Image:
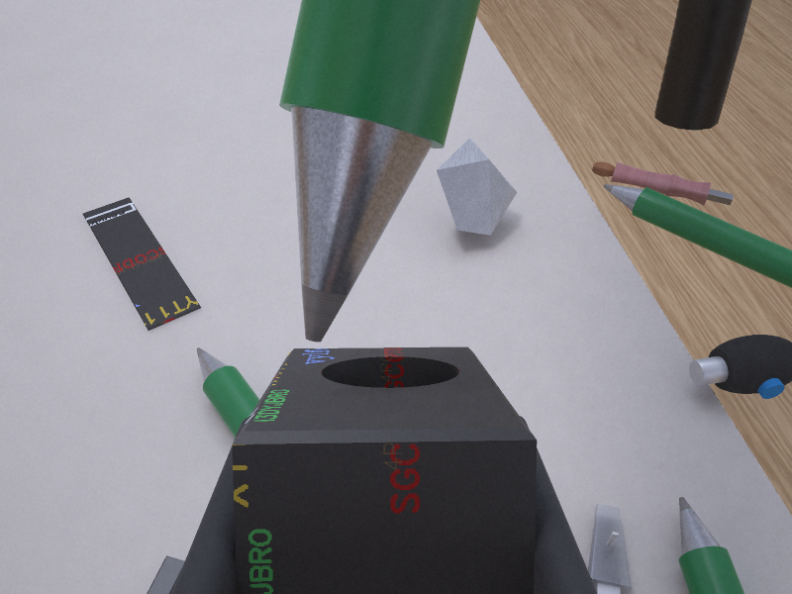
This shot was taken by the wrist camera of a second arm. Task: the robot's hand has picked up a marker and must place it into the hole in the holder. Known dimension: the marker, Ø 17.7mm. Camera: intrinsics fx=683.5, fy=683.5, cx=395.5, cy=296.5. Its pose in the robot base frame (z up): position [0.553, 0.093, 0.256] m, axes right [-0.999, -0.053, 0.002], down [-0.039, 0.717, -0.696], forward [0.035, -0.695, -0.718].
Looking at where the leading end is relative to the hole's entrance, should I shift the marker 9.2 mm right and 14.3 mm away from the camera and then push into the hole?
No. Tilt the marker's back end 14 degrees left and 2 degrees away from the camera, pivoting on its leading end. Then make that move, and slide it straight in.
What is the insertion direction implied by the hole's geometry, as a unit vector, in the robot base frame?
[-0.04, 0.63, -0.78]
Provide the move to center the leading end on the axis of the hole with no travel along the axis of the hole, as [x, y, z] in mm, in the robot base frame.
[-7.7, -12.0, -9.3]
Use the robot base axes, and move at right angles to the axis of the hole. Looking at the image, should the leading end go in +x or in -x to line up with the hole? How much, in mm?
-x, 7.7 mm
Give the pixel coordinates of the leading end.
x=313, y=339
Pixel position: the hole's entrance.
x=390, y=370
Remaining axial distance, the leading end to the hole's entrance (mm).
6.9 mm
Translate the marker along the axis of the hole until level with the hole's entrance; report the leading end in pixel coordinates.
x=314, y=401
